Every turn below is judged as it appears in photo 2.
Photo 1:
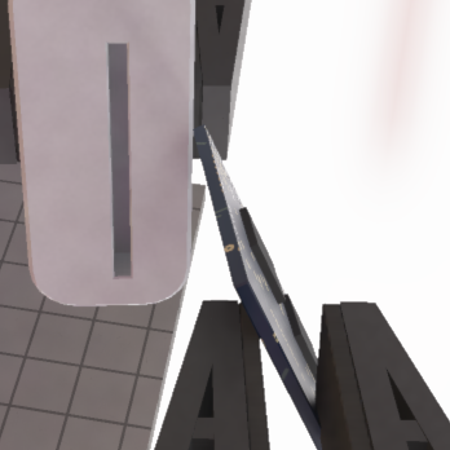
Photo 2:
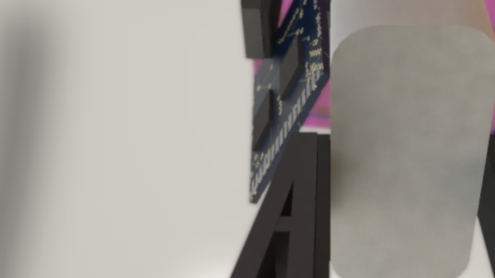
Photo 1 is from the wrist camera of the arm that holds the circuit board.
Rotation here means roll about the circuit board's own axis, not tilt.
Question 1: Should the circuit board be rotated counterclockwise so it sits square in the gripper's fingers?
yes
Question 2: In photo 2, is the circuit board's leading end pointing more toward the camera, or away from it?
toward
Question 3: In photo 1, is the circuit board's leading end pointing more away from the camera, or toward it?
away
